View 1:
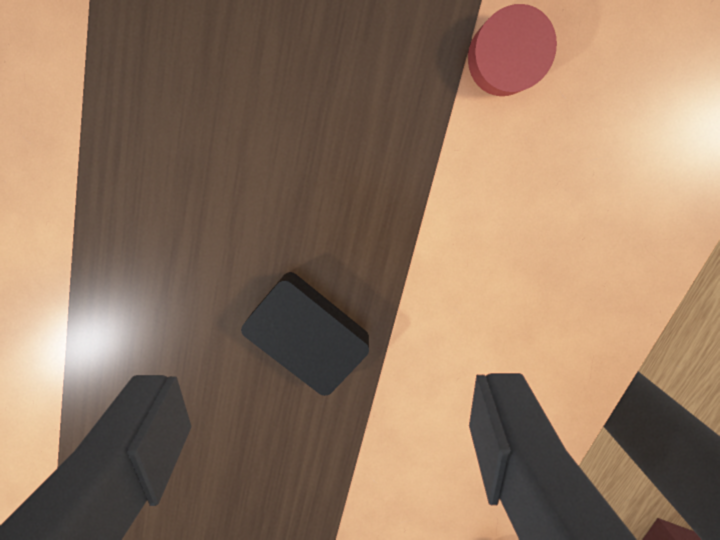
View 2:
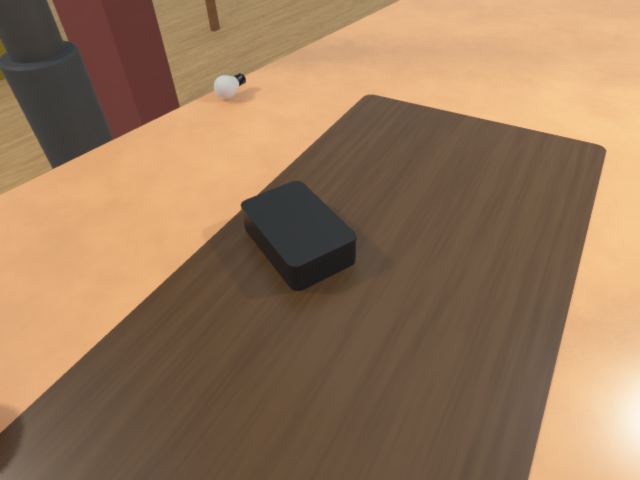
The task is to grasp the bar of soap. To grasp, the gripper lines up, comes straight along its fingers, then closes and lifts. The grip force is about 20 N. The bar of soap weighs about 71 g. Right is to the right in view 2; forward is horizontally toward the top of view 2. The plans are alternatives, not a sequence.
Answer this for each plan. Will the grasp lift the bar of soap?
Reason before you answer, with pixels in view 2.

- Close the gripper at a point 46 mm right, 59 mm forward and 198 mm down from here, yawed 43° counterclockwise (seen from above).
Open fingertips: (247, 245) and (334, 213)
Their height above the table: 9 mm
Way in: clear.
The fingers overlap it by 17 mm from their tips.
Width at the pads: 51 mm
Once gripped, the pads press on it about 5° from head-on.
Weight: about 71 g
Center of mass: (297, 231)
The pads can hold that.
Answer: Yes.

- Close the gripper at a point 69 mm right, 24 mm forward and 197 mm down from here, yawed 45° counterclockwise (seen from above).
Open fingertips: (276, 283) and (368, 245)
Their height above the table: 9 mm
Way in: clear.
The fingers overlap it by 17 mm from their tips.
Width at the pads: 50 mm
Once gripped, the pads press on it head-on.
Weight: about 71 g
Center of mass: (297, 231)
The pads can hold that.
Answer: Yes.

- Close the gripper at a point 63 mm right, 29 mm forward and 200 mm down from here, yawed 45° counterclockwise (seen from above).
Open fingertips: (269, 280) and (360, 242)
Their height above the table: 7 mm
Way in: clear.
The fingers overlap it by 19 mm from their tips.
Width at the pads: 50 mm
Once gripped, the pads press on it head-on.
Weight: about 71 g
Center of mass: (297, 231)
The pads can hold that.
Answer: Yes.
